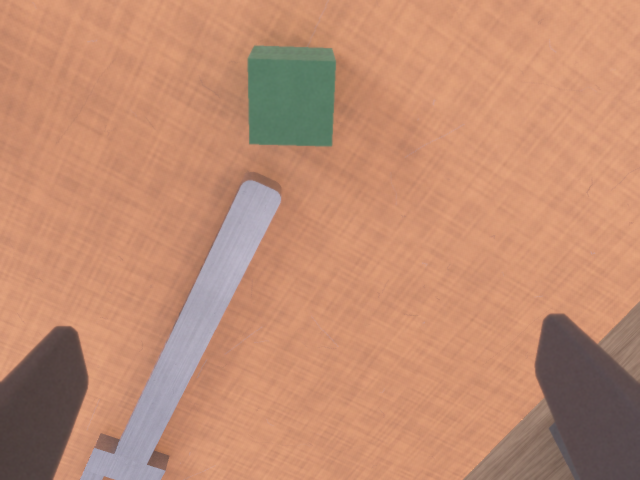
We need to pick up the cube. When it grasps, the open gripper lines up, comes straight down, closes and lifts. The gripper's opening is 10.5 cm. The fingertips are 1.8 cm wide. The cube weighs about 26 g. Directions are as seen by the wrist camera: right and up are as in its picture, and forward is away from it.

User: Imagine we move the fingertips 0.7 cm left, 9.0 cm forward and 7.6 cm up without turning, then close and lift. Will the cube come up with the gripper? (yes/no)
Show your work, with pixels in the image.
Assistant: Open fingertips: (159, 111) and (432, 106)
Their height above the table: 1.7 cm
Way in: clear.
The fingers overlap it by 1.4 cm from their tips.
Width at the pads: 3.0 cm
Once gripped, the pads press on it head-on.
Weight: about 26 g
Center of mass: (292, 94), 0.5 cm horizontally from the middle of where it's gripped
The pads can hold that.
Answer: yes
